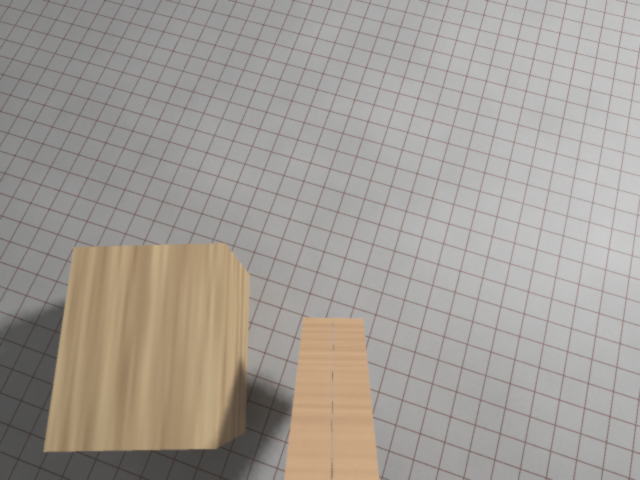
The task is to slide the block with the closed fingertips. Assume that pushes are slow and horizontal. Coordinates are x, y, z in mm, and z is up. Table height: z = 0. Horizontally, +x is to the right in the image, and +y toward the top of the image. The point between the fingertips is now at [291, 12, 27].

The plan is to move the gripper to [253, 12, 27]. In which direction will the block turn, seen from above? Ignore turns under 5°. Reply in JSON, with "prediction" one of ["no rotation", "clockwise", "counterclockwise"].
{"prediction": "no rotation"}

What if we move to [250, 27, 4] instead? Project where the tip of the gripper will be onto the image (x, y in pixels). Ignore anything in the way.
[217, 308]

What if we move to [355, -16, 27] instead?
[565, 448]

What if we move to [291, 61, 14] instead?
[331, 205]
